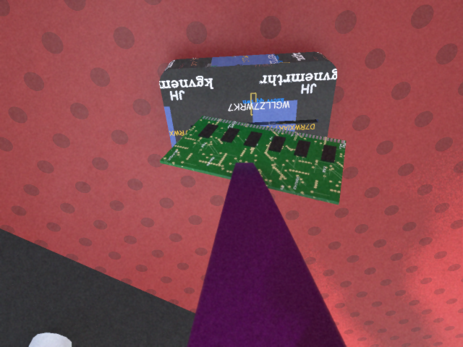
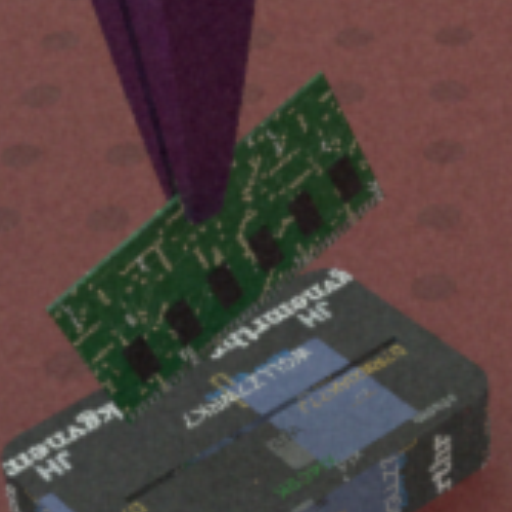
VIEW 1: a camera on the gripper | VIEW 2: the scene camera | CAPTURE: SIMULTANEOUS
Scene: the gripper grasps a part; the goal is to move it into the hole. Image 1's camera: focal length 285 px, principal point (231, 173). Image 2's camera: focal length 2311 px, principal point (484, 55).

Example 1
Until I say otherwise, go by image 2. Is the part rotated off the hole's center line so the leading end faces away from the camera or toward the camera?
Away

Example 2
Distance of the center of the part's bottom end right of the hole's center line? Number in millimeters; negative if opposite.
1.0

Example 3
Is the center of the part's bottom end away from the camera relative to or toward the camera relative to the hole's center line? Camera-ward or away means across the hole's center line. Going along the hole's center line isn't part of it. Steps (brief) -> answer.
Image 2: leading end at (259, 307), hole at (267, 416)
Image 1: leading end at (269, 128), hole at (253, 123)
Let g be the gap along the axis, d the offset away from image 2's camera, and s the offset to the right in image 2
s ≈ 1.0 mm
In image 2 it looks 28.3 mm out along the axis: 0.75 g + 0.66 d = 28.3
In image 1 it looks 4.2 mm out along the axis: 0.44 g - 0.67 d + 0.6 s = 4.2
Solving: g = 26.9 mm, d = 12.3 mm
Answer: Away

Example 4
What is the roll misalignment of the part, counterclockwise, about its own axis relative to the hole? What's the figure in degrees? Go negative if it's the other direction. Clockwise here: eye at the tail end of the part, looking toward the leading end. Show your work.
Across its leading end, its midline runs from (135, 418) to (377, 200)
Matched to the hole, that would run from (140, 422) to (372, 196)
So it's rolled about 3° clockwise
Answer: -3
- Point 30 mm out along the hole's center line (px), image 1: (257, 144)
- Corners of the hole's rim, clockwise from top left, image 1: (192, 125), (316, 119), (315, 122), (192, 128)
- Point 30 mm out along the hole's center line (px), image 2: (257, 327)
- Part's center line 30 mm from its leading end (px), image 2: (219, 242)
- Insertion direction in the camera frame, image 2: [0.03, 0.84, 0.54]
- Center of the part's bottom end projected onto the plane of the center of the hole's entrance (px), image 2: (267, 385)
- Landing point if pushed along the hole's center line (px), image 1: (264, 110)
